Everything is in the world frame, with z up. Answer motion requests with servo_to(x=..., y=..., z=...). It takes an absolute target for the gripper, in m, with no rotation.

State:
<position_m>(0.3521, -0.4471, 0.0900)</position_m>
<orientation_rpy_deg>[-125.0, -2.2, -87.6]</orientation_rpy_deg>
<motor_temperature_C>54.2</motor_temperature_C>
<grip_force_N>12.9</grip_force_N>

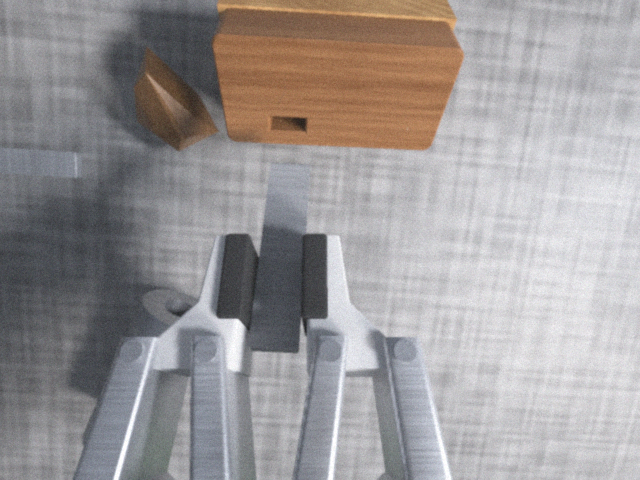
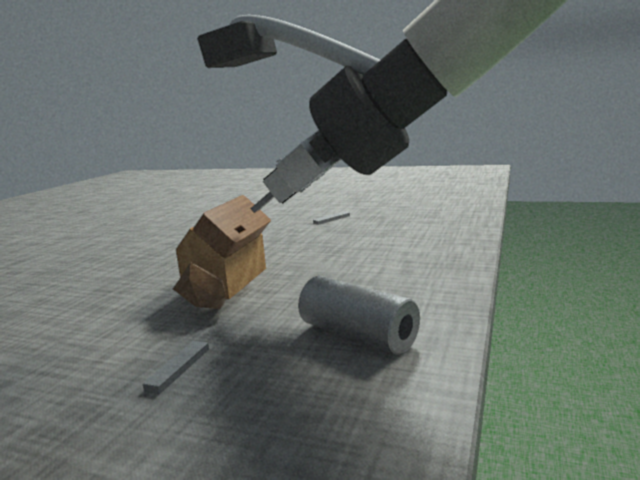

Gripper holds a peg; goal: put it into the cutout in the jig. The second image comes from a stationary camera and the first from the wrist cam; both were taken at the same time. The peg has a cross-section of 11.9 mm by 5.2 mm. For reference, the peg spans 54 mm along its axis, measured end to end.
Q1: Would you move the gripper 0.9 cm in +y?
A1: servo_to(x=0.3521, y=-0.4381, z=0.0900)
